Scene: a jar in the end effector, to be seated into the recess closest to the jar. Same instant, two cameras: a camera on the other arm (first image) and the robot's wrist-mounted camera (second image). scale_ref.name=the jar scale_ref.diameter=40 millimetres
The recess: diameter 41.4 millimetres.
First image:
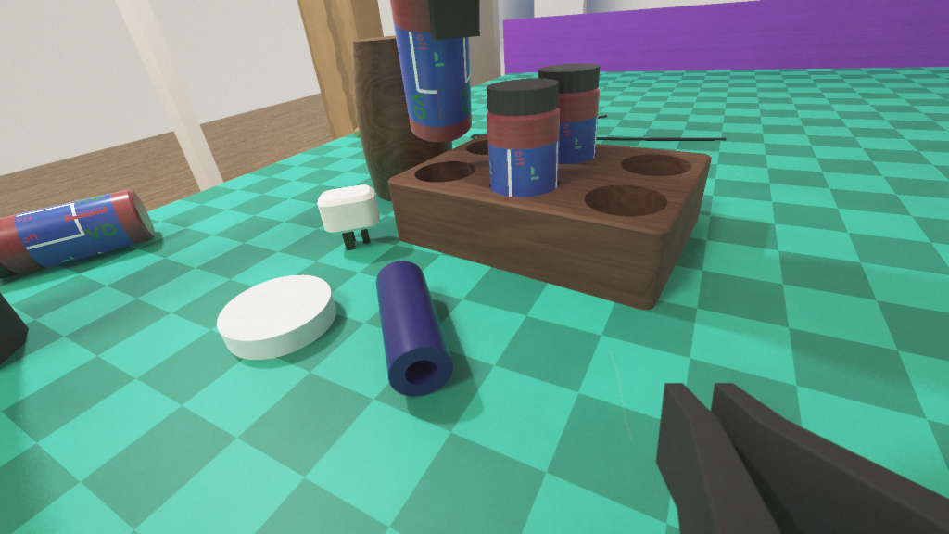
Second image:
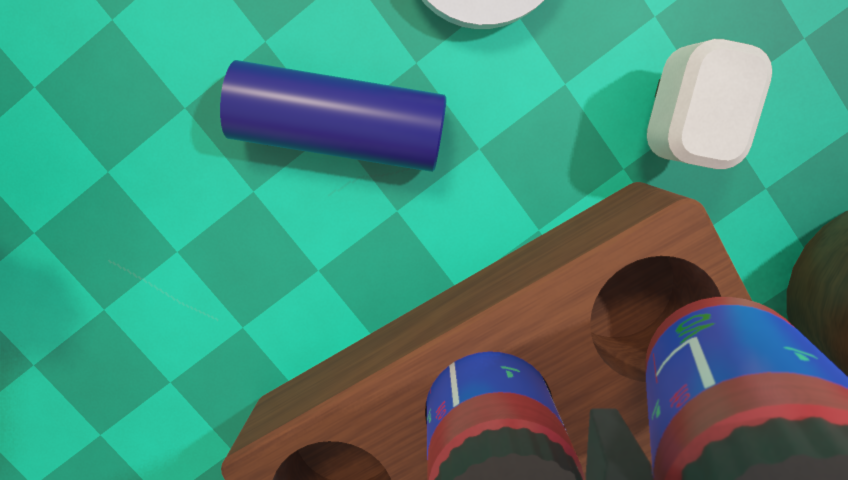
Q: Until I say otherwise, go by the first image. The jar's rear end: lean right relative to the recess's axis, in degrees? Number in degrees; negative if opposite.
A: 1
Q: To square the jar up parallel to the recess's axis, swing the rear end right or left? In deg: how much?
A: left, 1 degree
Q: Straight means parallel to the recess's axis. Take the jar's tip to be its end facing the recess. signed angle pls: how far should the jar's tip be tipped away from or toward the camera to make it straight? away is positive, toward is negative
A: -19°
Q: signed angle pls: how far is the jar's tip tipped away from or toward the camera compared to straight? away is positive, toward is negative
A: +19°
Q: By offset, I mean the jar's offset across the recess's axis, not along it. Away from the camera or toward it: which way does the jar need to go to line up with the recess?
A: toward
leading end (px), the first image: (441, 126)
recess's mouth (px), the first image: (445, 171)
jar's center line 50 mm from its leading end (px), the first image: (433, 47)
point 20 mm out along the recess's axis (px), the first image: (441, 141)
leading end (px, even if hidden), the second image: (724, 369)
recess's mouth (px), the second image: (656, 320)
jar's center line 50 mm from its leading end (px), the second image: (762, 448)
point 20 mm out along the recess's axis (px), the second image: (683, 344)
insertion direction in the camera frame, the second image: [0.00, -0.21, 0.98]
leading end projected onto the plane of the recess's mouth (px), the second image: (682, 332)
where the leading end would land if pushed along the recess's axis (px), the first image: (446, 166)
